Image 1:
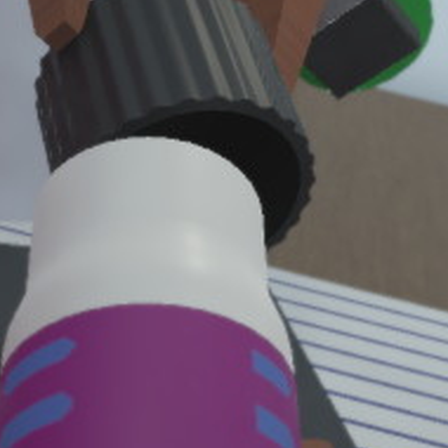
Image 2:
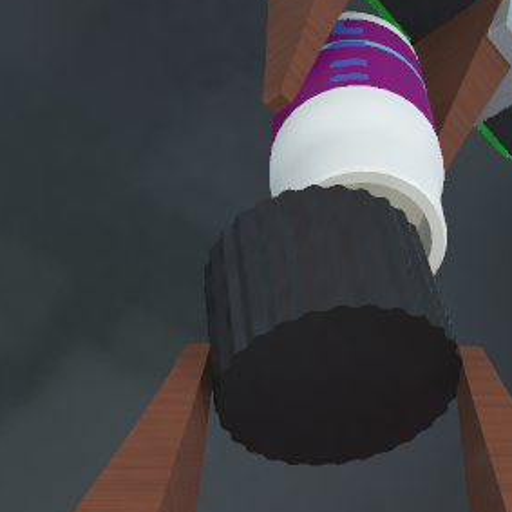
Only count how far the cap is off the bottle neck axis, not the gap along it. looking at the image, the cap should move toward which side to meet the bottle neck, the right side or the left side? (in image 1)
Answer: the left side
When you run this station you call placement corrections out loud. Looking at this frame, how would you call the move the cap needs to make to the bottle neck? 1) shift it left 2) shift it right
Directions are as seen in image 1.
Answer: 1
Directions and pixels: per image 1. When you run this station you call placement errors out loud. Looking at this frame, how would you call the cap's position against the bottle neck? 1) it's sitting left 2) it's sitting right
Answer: 2
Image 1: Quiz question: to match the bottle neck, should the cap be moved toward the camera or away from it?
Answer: Toward it
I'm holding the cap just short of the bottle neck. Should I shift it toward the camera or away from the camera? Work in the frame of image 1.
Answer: I should shift it toward the camera.
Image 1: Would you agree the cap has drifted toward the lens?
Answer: No
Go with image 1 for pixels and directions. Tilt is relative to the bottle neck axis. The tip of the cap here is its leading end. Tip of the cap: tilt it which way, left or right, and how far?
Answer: 12° to the left
